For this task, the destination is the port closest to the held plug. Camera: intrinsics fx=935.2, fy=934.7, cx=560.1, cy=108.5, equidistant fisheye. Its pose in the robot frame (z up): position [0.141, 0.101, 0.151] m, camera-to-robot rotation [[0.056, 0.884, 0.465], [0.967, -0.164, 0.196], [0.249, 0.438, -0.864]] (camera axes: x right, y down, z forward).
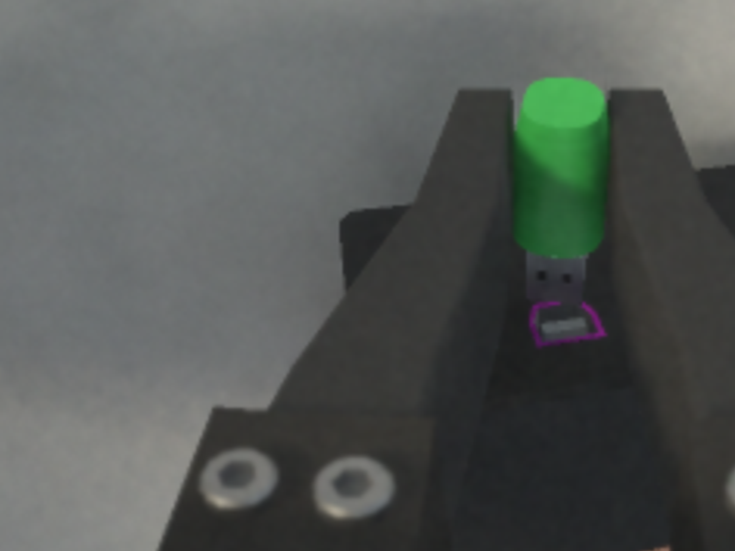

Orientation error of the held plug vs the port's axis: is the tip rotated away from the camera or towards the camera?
away
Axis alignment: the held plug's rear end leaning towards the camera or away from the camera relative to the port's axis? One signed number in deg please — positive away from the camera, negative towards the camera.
-11
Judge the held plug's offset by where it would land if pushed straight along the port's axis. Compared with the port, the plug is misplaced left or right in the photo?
Left
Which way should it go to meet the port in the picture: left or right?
Right
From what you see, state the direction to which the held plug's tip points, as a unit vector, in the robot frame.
[0.98, -0.04, -0.18]
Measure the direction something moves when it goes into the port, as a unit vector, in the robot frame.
[1.00, -0.07, 0.00]
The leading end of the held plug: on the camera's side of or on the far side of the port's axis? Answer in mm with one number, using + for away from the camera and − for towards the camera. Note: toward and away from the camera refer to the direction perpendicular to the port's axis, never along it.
3.5
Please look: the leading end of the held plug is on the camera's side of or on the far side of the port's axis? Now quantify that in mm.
3.5 mm to the far side
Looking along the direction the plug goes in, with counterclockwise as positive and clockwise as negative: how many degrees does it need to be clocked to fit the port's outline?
21°
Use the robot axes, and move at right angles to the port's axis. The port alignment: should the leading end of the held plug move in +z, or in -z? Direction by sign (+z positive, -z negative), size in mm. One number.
3.7
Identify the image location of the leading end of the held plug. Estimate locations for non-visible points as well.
[556, 284]
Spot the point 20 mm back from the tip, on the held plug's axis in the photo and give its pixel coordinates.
[560, 183]
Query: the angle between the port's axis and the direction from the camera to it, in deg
50
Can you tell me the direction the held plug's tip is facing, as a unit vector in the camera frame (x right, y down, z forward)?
[-0.03, 0.79, 0.61]
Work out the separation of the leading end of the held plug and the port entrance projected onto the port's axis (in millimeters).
4.0
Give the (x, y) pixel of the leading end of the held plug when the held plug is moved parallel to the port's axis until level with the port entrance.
[556, 306]
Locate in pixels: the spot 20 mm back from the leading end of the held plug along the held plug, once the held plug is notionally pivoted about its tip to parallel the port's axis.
[558, 166]
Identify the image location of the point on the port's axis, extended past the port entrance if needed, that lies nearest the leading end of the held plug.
[564, 299]
